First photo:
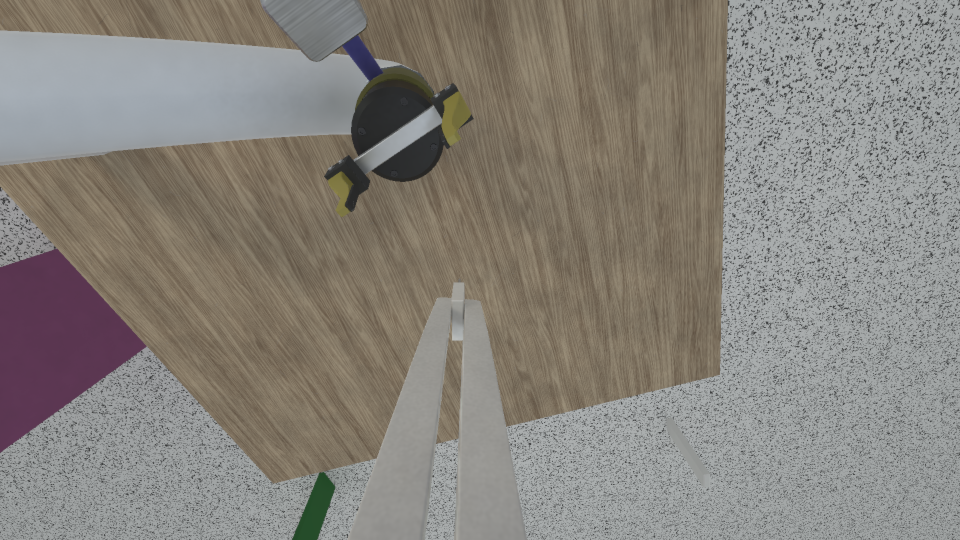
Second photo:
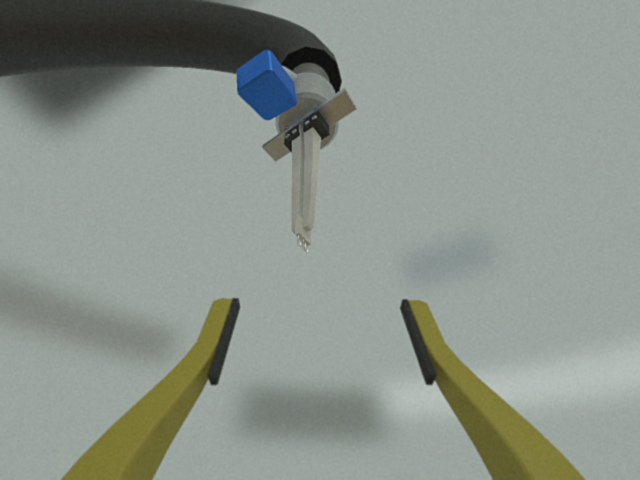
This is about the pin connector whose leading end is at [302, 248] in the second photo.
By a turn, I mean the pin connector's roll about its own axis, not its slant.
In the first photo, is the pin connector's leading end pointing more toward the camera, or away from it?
away
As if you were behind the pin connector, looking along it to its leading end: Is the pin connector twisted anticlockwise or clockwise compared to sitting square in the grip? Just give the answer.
anticlockwise
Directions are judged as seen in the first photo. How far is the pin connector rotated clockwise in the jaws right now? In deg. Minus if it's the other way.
-5
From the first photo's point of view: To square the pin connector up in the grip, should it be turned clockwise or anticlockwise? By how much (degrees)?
5 deg clockwise
